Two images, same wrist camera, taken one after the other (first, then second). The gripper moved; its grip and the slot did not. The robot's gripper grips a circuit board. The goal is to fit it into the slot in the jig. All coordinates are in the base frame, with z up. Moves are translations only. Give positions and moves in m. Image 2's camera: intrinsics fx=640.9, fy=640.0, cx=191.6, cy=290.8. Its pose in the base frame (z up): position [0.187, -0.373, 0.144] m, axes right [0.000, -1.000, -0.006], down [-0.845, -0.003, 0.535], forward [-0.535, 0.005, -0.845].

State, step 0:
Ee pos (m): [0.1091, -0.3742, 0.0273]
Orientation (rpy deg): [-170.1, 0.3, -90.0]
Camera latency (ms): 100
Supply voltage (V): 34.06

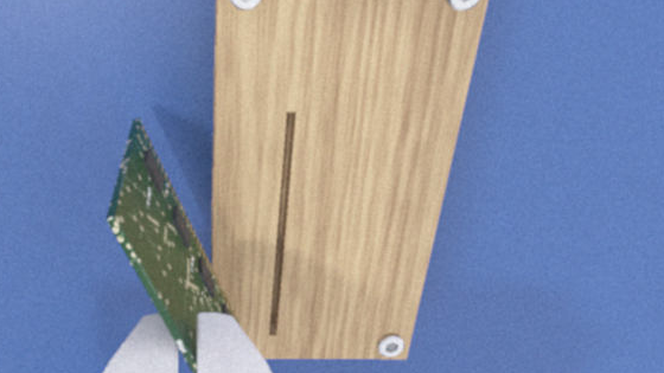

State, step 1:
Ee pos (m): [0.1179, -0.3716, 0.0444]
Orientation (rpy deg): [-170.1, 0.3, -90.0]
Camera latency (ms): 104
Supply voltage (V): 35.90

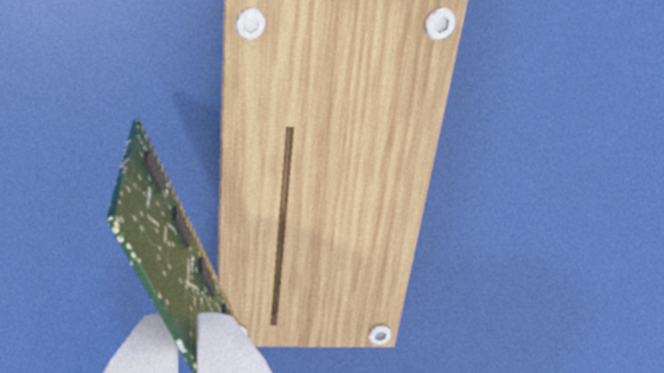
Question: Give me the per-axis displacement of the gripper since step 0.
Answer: [0.0088, 0.0026, 0.0171]
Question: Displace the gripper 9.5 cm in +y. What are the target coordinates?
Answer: [0.1179, -0.2766, 0.0444]
